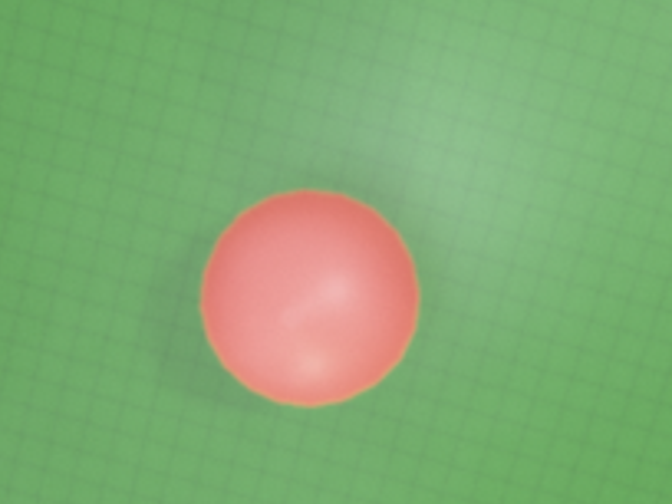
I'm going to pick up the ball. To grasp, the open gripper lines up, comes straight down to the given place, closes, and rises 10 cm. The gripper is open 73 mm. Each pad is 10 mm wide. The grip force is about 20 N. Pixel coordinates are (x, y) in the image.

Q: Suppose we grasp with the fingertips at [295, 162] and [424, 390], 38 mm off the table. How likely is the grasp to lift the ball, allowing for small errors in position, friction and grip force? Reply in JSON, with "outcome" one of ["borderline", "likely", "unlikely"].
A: {"outcome": "borderline"}
